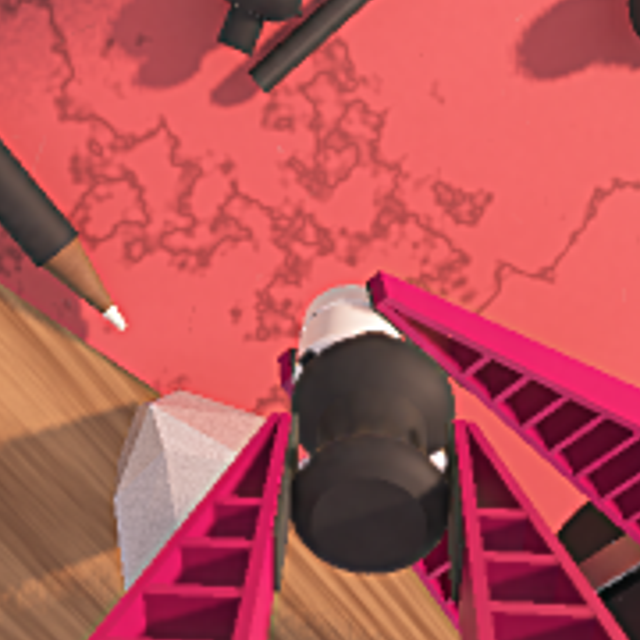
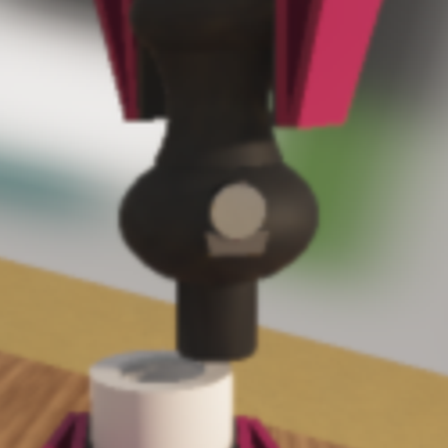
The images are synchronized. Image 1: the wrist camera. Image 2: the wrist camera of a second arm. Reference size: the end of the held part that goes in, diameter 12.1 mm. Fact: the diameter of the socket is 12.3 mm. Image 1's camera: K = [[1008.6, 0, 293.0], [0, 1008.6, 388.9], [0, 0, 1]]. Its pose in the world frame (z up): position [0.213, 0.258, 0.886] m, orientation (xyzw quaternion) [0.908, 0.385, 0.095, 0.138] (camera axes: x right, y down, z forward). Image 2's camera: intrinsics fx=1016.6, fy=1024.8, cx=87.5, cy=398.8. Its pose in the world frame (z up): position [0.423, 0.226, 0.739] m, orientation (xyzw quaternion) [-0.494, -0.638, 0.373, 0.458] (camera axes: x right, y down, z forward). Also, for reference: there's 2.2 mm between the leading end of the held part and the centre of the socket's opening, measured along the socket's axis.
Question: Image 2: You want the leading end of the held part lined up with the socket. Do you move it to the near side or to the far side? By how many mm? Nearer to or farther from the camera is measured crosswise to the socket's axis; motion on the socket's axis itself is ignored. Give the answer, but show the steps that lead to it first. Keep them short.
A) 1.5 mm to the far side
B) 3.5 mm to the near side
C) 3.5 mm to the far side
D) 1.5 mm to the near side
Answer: Image 2: tip at (216, 351), socket at (160, 369)
Image 1: tip at (374, 356), socket at (347, 381)
Let g be the gap along the axis, d the offset away from image 2's camera, and s the offset to the right in image 2
s ≈ 8.4 mm
In image 2 it looks 2.5 mm out along the axis: 0.96 g + 0.3 d - 0.01 s = 2.5
In image 1 it looks -5.1 mm out along the axis: 0.5 g - 0.6 d - 0.63 s = -5.1
Solving: g = 2.2 mm, d = 1.5 mm
Answer: D
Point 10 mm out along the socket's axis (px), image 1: (345, 407)
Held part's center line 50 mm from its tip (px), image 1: (368, 516)
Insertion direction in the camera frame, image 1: [0.09, -0.50, 0.86]
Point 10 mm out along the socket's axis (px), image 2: (159, 304)
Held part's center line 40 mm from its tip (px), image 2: (218, 70)
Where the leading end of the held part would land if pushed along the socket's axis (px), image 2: (216, 366)
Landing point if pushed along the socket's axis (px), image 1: (374, 351)
